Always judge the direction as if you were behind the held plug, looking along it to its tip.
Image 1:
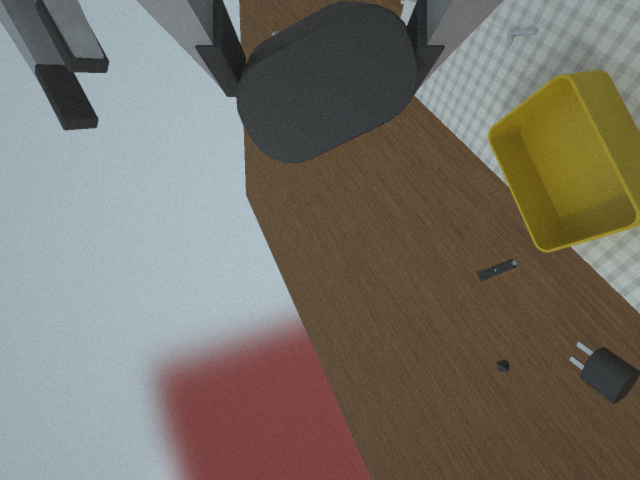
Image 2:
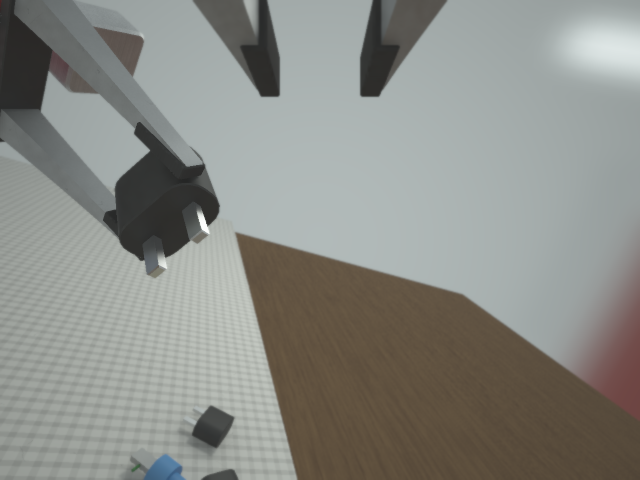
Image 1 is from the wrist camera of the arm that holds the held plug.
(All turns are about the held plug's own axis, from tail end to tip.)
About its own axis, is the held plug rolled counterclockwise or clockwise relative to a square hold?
Counterclockwise
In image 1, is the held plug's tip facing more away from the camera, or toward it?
Away
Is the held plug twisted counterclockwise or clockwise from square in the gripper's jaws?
Counterclockwise
